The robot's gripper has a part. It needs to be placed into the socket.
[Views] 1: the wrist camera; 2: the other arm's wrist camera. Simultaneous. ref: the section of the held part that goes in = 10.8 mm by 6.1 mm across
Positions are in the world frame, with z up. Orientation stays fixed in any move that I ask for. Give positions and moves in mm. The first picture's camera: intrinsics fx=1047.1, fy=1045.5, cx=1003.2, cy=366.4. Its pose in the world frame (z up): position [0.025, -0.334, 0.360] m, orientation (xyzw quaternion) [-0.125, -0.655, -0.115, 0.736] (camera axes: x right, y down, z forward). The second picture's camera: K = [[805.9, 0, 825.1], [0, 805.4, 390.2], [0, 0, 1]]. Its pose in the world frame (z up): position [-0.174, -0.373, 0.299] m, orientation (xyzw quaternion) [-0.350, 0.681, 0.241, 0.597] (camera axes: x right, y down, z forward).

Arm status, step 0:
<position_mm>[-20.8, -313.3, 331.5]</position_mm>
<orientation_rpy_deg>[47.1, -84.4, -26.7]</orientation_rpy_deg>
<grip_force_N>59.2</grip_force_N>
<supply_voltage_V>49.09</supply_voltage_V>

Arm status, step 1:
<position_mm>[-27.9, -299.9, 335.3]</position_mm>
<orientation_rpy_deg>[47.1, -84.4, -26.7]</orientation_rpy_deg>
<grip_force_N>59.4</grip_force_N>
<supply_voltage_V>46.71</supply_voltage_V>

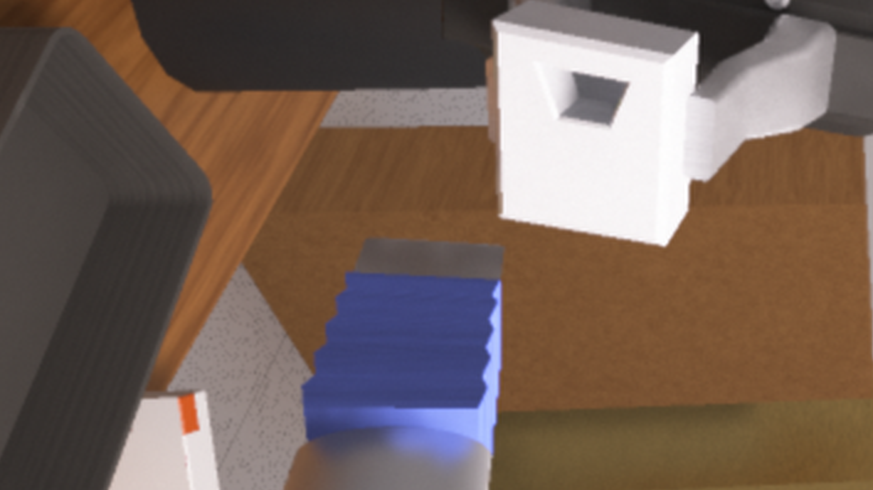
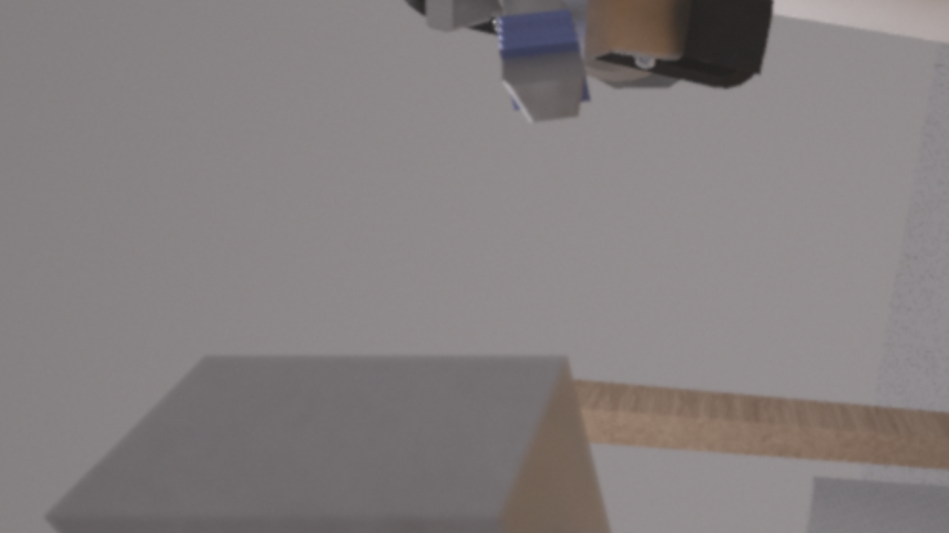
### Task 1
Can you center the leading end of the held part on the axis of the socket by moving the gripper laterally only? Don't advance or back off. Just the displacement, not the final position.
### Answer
[-1.0, 2.1, -7.2]
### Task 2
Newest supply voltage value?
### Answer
46.71 V
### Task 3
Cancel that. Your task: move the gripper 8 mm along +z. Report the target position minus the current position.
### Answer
[0.0, 0.0, 8.0]
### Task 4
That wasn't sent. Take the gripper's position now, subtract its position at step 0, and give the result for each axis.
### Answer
[-7.1, 13.4, 3.8]
